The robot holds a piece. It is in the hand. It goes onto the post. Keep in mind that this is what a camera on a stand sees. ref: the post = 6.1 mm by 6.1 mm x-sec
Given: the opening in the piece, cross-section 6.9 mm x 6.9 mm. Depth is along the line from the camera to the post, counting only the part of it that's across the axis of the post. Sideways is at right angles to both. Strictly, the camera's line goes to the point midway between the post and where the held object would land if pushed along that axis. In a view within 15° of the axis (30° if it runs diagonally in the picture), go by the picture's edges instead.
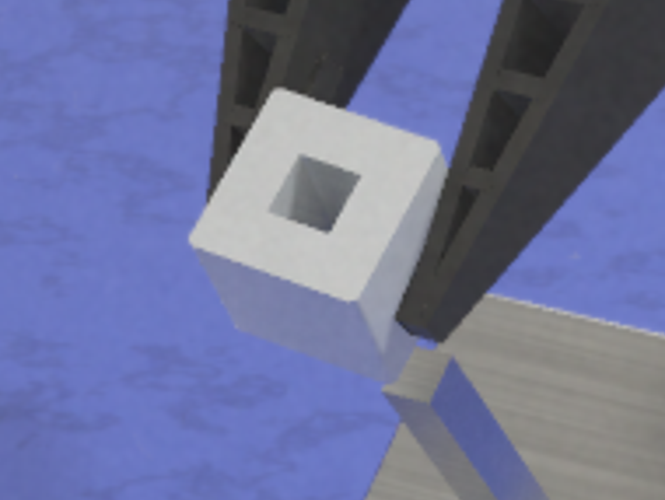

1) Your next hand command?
Tilt the piece's back end 5° left and 6° away from the camera, pivoting on its leading end. Twist it 3° counterclockwise, as seen from its back end. Move the piece 3.6 mm away from the camera. Then guide it straight on.
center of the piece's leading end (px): (354, 281)
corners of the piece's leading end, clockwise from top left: (316, 178), (477, 234), (394, 388), (232, 328)
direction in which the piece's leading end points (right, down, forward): [0.15, 0.40, 0.90]
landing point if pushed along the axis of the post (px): (433, 394)
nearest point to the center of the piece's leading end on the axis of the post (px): (337, 259)
